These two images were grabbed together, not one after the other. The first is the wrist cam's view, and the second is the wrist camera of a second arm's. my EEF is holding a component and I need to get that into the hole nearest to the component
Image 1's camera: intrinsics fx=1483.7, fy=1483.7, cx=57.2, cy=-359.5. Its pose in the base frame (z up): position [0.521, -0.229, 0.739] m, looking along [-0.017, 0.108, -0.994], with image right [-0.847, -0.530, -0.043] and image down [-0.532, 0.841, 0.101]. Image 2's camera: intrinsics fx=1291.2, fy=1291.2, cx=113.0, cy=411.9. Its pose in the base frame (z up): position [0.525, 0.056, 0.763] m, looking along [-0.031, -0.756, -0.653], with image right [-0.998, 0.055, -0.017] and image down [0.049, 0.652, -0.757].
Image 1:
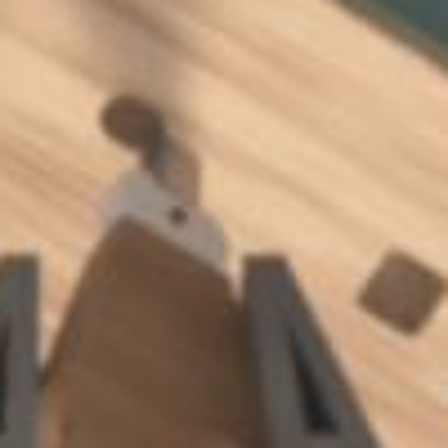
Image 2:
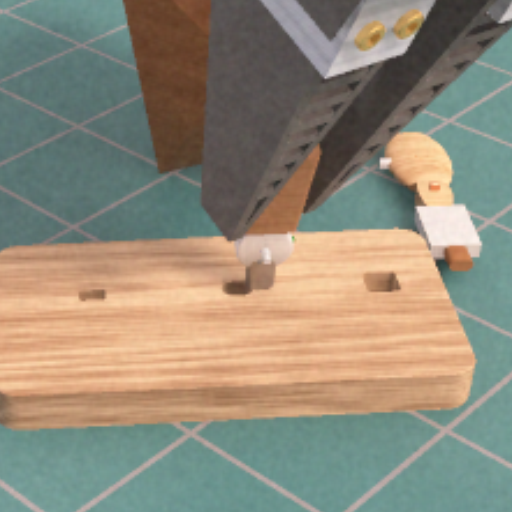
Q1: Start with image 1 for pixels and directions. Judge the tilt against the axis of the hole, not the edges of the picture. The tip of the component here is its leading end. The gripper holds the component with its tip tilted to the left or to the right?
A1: The tip is tilted to the right.
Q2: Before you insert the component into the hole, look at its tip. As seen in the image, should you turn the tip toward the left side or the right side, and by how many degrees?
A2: The left side, 5 degrees
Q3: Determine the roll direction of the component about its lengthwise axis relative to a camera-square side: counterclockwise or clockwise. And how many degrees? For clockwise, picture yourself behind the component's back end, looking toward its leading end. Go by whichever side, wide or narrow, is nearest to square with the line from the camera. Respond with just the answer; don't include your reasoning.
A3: Clockwise, 27°
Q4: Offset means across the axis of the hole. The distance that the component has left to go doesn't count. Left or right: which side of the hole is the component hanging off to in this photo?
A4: right
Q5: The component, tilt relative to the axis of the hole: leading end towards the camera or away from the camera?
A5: Towards
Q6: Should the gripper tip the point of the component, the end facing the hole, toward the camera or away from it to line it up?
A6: Away from it
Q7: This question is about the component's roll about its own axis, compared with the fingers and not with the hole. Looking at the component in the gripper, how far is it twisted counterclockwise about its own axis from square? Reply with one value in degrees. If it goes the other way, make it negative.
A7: -31
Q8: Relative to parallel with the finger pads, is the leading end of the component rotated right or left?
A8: Right
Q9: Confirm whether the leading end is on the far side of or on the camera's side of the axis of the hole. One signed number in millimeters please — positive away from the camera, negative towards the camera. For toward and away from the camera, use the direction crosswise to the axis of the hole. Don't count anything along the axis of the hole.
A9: 3.1
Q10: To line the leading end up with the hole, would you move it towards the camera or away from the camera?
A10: Towards
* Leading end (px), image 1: (170, 160)
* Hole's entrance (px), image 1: (132, 124)
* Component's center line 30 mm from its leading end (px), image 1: (149, 376)
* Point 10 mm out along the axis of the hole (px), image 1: (132, 170)
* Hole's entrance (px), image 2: (237, 288)
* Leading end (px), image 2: (259, 282)
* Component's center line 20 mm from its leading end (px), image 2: (266, 213)
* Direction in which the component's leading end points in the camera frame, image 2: [0.01, 0.64, 0.77]
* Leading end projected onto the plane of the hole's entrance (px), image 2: (259, 288)
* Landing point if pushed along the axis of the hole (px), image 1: (170, 153)
